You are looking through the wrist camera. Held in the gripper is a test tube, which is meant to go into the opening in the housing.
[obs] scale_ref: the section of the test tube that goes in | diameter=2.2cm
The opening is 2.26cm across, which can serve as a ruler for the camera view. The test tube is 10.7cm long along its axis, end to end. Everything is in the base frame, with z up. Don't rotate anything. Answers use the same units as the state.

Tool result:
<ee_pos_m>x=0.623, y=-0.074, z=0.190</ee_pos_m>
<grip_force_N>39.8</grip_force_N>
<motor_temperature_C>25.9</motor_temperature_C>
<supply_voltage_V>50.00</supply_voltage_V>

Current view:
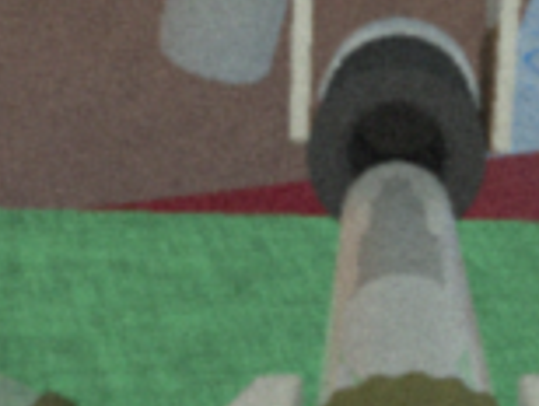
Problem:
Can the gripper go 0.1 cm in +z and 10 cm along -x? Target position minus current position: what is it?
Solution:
x=-0.100, y=0.000, z=0.001
